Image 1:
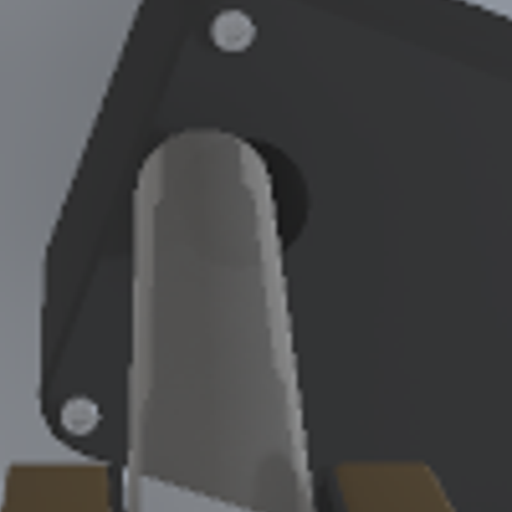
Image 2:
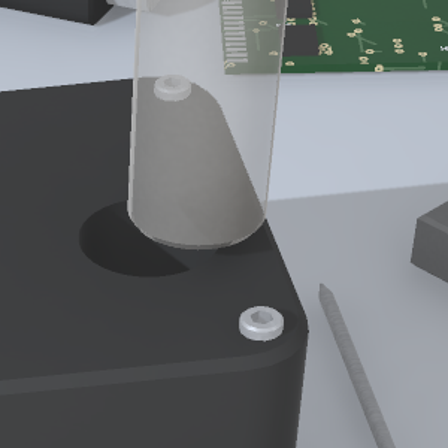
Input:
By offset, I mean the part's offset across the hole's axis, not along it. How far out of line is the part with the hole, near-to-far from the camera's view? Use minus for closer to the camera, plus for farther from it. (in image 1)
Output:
-3 mm

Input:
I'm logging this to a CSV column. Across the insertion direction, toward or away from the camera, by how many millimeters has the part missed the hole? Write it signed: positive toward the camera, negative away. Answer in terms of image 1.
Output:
3

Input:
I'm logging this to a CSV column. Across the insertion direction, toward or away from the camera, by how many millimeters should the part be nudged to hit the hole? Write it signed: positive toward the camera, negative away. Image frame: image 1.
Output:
-3

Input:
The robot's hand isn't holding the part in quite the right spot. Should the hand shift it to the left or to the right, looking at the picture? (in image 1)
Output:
It should shift it to the right.

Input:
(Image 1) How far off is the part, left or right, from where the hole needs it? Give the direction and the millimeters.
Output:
4 mm left

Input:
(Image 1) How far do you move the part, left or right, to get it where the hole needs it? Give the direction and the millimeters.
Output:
4 mm right

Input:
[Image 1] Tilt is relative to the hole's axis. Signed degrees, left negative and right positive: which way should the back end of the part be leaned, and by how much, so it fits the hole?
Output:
+2.6°

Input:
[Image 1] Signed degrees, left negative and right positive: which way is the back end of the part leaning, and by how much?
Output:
-2.6°

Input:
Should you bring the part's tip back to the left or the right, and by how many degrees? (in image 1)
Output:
The left, 2.6°
